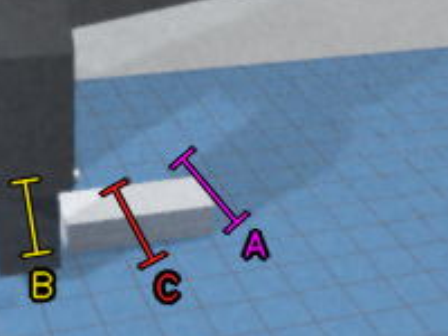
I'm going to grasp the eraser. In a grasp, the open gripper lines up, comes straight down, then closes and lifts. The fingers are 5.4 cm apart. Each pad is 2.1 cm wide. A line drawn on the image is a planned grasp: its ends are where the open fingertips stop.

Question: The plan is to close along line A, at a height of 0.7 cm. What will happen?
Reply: It's held firmly, and lifts cleanly.
